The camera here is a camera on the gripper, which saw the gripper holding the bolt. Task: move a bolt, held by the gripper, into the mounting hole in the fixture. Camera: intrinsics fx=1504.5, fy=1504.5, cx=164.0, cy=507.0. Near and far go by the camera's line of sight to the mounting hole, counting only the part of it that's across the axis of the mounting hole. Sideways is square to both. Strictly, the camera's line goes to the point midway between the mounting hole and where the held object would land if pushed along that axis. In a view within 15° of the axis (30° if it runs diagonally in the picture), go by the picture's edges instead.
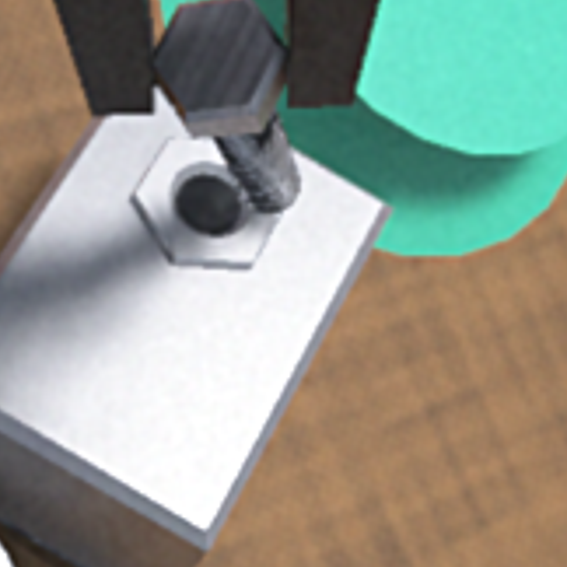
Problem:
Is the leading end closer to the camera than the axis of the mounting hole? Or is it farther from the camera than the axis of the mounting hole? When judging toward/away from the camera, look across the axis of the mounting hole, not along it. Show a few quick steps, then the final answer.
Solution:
Leading end at [270, 185], mounting hole at [210, 199]
Gap along the axis ≈ 4.3 mm
Pushed straight in, it lands at [261, 203]
Its miss has a component of 20.0 px farther from the camera
Scale that way ≈ 6.56 px/mm
Offset = 20.0 / 6.56 = 3.0 mm
Final answer: Farther
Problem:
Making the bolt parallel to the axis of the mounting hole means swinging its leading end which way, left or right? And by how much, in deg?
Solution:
Left, 16°
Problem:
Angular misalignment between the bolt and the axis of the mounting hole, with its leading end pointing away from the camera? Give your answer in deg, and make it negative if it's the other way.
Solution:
23
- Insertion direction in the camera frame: [-0.22, 0.32, 0.92]
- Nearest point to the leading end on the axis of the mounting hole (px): [219, 181]
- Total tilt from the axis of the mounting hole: 28°
